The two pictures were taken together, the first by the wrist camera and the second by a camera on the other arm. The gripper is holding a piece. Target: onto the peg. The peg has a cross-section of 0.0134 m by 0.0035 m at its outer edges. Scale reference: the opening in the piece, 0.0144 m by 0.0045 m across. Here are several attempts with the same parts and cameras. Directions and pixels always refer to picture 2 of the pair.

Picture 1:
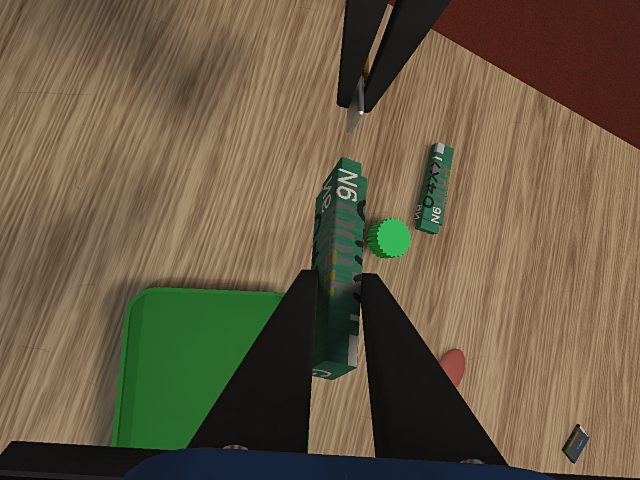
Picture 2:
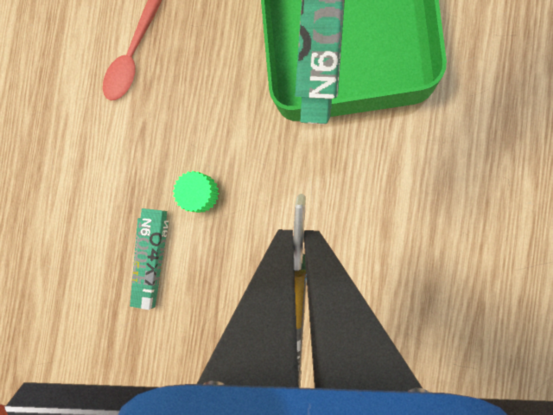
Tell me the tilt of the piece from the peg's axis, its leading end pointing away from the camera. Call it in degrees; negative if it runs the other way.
-1.3
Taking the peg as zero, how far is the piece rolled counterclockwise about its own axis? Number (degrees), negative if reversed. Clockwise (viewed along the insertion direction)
-3.5
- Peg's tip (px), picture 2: (300, 199)
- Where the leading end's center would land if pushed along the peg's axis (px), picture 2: (311, 196)

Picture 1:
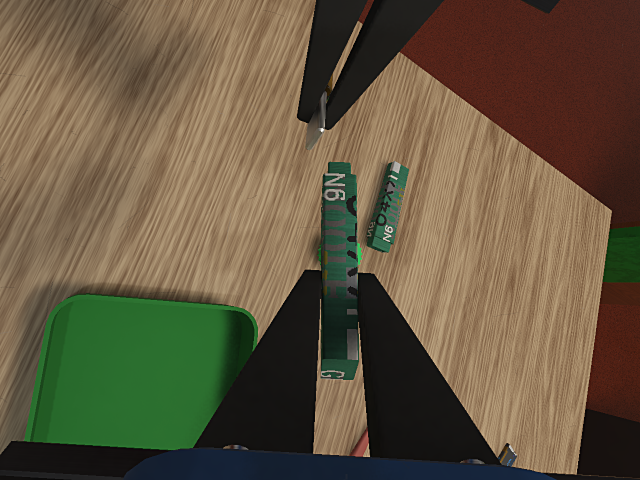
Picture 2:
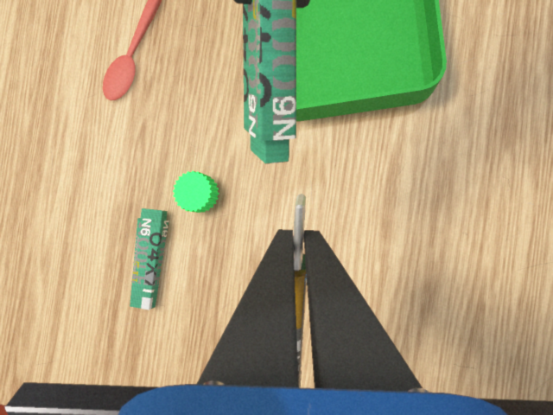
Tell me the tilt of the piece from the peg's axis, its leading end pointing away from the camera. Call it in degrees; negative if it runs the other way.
1.4
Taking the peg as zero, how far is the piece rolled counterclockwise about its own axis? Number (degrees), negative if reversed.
26.1
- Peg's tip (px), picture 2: (300, 199)
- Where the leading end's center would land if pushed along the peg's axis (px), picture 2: (268, 196)

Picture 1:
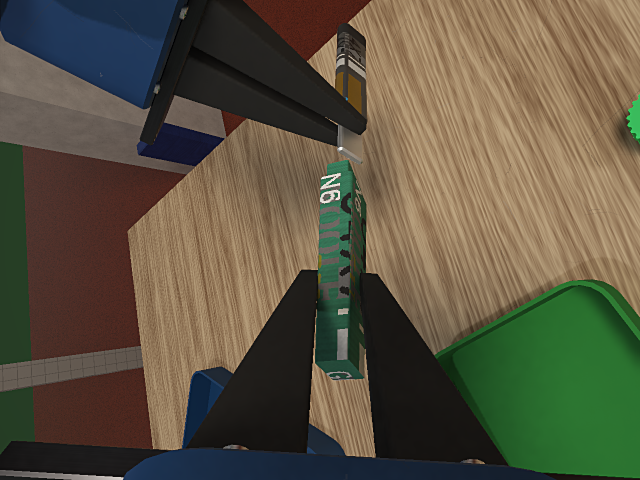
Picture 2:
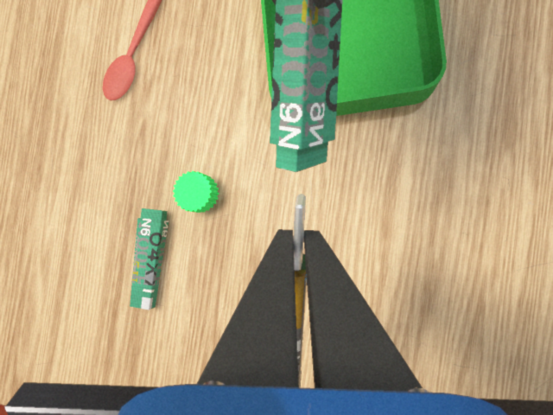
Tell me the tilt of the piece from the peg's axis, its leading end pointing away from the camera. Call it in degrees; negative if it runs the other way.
0.0
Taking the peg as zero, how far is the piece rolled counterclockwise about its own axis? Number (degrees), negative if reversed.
-32.0
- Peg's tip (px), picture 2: (300, 199)
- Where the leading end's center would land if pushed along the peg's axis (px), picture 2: (300, 201)

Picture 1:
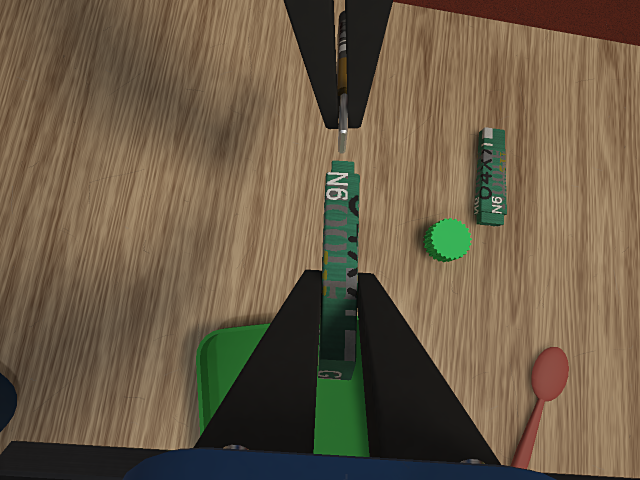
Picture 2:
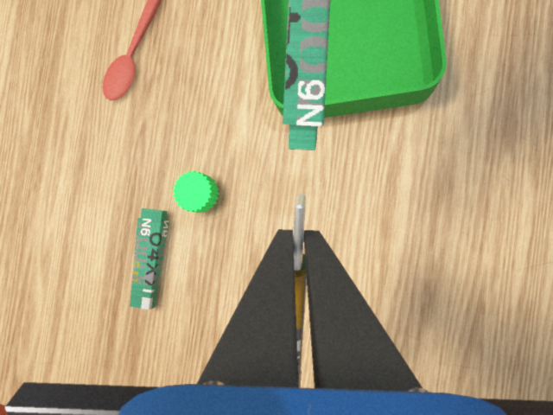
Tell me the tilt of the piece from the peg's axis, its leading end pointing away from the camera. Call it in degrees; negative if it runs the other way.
0.0
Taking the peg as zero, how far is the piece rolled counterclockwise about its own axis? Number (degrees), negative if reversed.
0.0
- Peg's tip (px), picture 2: (300, 199)
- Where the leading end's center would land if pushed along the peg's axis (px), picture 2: (300, 199)
